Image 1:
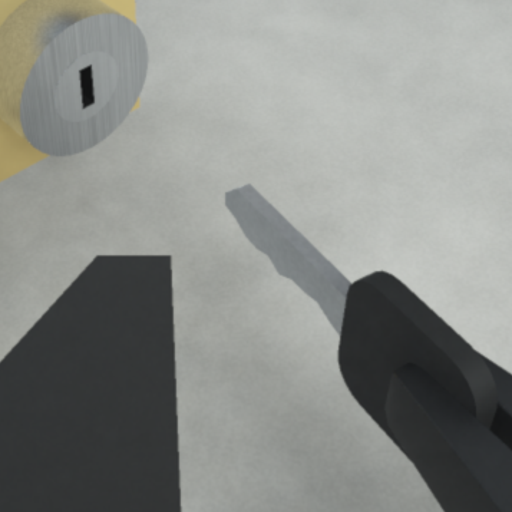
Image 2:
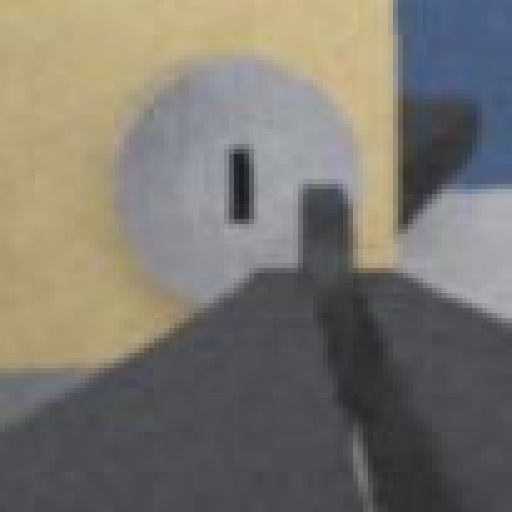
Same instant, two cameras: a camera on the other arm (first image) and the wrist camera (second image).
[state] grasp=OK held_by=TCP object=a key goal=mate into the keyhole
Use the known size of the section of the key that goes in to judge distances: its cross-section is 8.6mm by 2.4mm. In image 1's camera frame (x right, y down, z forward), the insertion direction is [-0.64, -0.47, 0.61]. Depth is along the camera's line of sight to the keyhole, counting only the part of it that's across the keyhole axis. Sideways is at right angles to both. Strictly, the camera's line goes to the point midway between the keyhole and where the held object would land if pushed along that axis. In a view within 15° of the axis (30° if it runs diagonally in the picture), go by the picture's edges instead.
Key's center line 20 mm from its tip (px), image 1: (308, 274)
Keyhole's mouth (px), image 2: (240, 185)
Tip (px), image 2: (306, 249)
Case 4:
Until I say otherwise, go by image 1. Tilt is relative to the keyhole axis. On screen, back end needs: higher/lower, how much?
Higher, 7°
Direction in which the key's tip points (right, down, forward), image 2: [0.00, -0.19, 0.98]
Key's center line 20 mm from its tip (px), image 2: (314, 288)
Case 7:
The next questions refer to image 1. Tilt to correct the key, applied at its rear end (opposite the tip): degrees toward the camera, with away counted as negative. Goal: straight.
-7°
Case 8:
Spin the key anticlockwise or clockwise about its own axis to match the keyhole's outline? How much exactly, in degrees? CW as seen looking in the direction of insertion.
Anticlockwise, 2°
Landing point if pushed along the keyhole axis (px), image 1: (86, 87)
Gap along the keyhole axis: 38.7 mm
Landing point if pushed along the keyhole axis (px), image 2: (240, 186)
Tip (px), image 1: (231, 195)
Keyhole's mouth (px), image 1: (86, 87)
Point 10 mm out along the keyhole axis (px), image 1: (120, 112)
